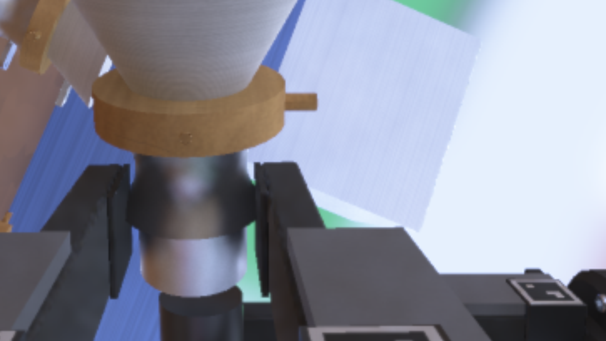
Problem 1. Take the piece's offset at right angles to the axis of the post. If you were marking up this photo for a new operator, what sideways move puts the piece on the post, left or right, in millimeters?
Right, 1.6 mm

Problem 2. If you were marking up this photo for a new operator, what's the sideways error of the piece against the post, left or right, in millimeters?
Left, 1.6 mm

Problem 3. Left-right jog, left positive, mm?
-1.6 mm

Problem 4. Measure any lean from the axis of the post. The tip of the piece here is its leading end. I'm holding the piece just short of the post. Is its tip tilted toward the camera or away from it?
Away from the camera.
